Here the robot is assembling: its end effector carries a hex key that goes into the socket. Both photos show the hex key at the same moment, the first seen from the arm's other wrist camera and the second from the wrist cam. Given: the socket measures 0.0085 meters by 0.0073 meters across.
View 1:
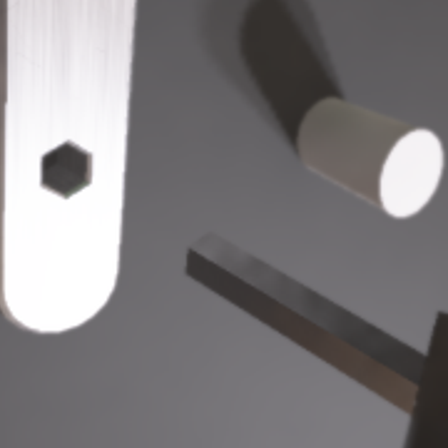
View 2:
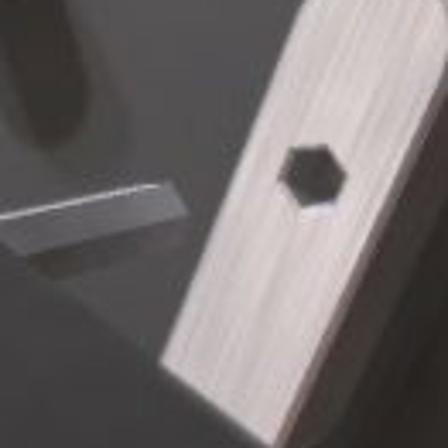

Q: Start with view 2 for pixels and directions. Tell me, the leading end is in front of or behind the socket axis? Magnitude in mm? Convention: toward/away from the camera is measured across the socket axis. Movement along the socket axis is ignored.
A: 0.3 mm in front
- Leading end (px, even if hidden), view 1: [205, 256]
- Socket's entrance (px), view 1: [66, 170]
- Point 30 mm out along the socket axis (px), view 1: [184, 241]
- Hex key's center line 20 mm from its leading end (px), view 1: [304, 315]
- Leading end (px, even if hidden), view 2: [161, 215]
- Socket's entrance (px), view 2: [312, 179]
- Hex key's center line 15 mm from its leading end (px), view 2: [76, 235]
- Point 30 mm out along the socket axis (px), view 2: [183, 210]
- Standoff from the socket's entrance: 34.8 mm
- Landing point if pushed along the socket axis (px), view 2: [313, 178]
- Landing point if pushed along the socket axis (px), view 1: [66, 171]
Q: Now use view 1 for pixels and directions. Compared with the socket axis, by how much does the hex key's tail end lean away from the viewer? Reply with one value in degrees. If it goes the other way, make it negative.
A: 0
